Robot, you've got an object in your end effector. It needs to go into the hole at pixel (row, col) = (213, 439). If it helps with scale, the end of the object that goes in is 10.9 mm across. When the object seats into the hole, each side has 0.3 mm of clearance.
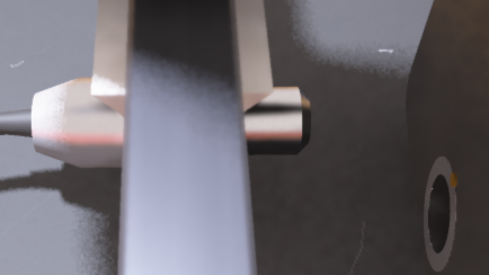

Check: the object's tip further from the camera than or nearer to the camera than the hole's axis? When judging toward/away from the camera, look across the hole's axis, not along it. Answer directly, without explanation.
Further
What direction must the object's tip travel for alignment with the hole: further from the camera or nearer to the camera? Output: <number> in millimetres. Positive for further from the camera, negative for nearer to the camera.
-11
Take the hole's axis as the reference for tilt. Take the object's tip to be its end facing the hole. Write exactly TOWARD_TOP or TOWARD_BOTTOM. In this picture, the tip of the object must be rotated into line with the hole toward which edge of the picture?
TOWARD_BOTTOM
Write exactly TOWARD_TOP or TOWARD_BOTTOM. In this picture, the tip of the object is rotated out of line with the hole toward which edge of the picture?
TOWARD_TOP
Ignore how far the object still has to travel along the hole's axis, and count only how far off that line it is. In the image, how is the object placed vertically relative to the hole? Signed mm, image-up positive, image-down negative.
+13 mm
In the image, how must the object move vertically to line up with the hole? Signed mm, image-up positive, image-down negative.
-13 mm
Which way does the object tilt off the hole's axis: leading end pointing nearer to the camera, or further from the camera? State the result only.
Further
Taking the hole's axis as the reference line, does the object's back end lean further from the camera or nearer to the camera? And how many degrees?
3° nearer
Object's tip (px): (306, 120)
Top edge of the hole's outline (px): (441, 174)
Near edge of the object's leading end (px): (311, 119)
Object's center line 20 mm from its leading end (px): (181, 121)
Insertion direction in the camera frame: [1.00, 0.06, -0.05]
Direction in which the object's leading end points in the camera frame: [1.00, -0.01, 0.01]
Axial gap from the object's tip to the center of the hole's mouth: 19 mm
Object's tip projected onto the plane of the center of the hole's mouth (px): (425, 127)
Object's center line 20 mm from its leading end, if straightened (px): (181, 113)
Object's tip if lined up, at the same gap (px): (309, 205)
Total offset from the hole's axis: 17 mm
